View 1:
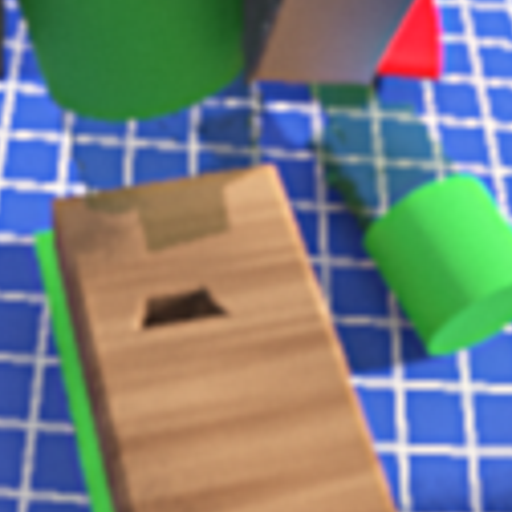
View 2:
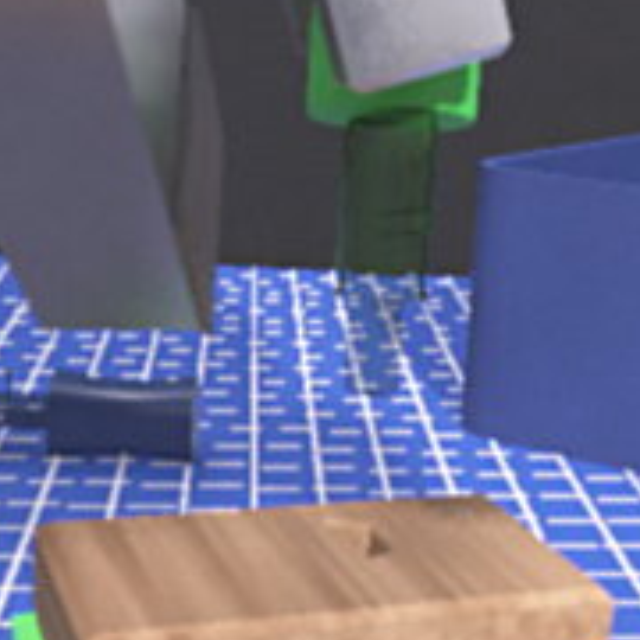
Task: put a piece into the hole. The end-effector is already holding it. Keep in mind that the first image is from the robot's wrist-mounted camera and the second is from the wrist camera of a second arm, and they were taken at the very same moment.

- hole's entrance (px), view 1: [177, 306]
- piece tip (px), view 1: [186, 232]
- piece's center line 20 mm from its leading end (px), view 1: [165, 137]
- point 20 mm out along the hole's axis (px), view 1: [189, 232]
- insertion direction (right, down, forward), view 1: [0.00, 0.60, 0.80]
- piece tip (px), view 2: [372, 393]
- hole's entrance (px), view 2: [362, 537]
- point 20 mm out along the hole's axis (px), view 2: [371, 392]
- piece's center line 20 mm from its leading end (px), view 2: [382, 236]
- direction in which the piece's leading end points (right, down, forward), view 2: [-0.07, 0.99, 0.12]
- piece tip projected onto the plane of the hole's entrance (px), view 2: [363, 536]
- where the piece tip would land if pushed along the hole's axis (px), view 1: [175, 305]
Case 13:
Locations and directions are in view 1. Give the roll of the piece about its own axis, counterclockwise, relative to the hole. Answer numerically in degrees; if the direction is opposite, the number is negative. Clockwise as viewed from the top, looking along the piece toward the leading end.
0
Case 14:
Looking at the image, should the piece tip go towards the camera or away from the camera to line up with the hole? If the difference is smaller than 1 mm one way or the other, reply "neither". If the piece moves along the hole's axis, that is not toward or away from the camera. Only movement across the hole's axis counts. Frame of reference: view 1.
neither
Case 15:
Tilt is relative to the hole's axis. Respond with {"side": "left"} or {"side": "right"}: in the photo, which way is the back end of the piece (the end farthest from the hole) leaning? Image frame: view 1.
{"side": "left"}
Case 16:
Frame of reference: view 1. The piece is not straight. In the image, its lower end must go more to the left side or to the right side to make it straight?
left
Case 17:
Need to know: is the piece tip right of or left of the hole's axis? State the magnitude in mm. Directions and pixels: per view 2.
0.1 mm right
